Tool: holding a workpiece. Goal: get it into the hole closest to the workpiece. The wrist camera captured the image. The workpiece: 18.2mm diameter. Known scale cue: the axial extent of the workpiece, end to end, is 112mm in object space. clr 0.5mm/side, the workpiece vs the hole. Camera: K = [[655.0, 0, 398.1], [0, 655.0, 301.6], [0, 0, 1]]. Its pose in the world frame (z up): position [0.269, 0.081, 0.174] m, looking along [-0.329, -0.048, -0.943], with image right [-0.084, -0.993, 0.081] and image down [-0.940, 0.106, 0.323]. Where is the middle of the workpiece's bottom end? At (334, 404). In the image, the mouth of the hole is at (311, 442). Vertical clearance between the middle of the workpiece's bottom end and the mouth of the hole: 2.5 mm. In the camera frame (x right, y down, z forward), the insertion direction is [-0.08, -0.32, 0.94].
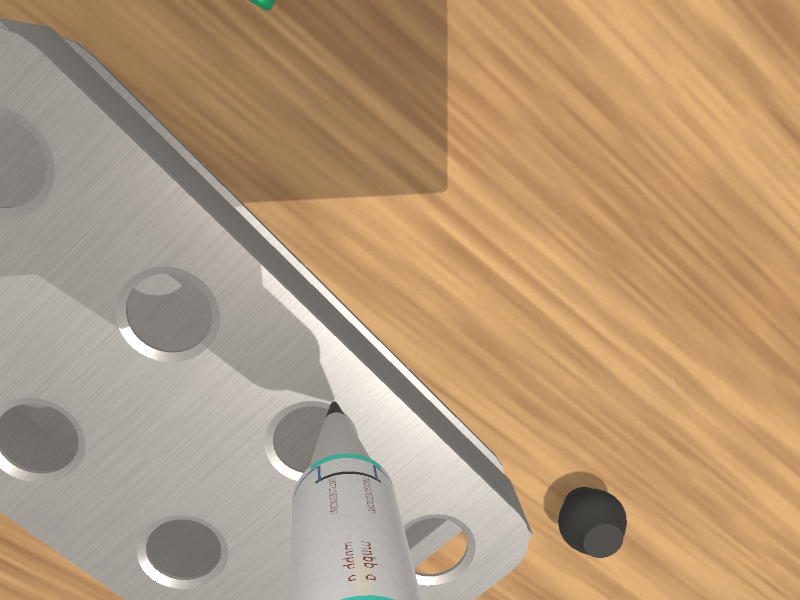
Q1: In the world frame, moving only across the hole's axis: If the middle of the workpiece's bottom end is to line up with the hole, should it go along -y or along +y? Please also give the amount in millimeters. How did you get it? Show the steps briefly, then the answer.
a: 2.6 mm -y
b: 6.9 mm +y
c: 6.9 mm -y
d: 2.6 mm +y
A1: Move right ≈ -4.9 mm, along [-0.17, -0.99, 0.00]
Move farther from the camera ≈ 12.1 mm, along [-0.99, 0.17, 0.00]
y: -4.9 × -0.99 + 12.1 × 0.17 = 6.9 mm
So: b

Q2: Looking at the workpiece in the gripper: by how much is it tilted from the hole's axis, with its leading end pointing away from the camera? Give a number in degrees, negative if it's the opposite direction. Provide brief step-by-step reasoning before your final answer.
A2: If it were straight, the workpiece would be seen about 28° from end-on
It's seen about 23° from end-on
Its tail end leans 28 - 23 = 5° closer to the camera, so its leading end points farther from the camera
So: +5

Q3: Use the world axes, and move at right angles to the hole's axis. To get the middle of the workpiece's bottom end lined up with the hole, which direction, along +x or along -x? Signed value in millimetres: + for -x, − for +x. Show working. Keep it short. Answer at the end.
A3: Move right ≈ -4.9 mm, along [-0.17, -0.99, 0.00]
Move farther from the camera ≈ 12.1 mm, along [-0.99, 0.17, 0.00]
x: -4.9 × -0.17 + 12.1 × -0.99 = -11.1 mm
So: +11.1

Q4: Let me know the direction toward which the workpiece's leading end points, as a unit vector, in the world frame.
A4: [-0.07, 0.06, -1.00]

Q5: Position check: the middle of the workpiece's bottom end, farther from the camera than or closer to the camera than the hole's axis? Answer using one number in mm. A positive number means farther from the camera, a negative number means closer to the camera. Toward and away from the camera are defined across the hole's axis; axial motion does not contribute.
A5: -12.1

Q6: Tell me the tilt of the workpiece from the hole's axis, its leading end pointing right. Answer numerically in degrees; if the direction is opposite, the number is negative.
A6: -3

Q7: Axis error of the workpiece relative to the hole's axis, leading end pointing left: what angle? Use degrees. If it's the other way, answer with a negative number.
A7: +3

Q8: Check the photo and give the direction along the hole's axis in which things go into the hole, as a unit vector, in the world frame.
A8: [0.00, 0.00, -1.00]

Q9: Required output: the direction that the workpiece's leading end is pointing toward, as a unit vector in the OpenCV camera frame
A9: [-0.14, -0.25, 0.96]

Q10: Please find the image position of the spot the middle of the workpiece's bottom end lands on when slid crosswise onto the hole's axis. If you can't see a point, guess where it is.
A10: (311, 448)

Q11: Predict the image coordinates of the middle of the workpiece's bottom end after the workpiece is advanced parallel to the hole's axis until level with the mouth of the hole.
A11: (334, 400)
